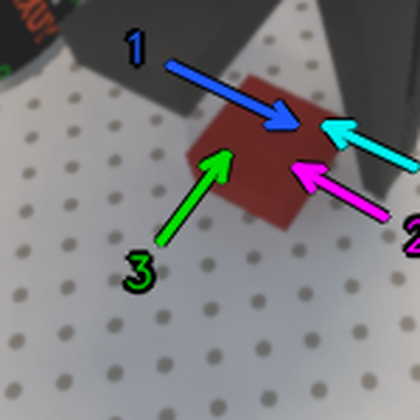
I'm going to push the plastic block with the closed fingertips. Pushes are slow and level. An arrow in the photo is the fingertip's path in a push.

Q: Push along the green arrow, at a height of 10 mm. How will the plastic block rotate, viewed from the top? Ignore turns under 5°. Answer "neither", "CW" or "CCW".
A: CW

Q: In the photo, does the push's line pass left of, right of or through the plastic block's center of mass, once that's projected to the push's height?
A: Left of it

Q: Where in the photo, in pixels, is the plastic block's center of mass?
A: (267, 151)

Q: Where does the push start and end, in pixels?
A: From (161, 241) to (226, 155)
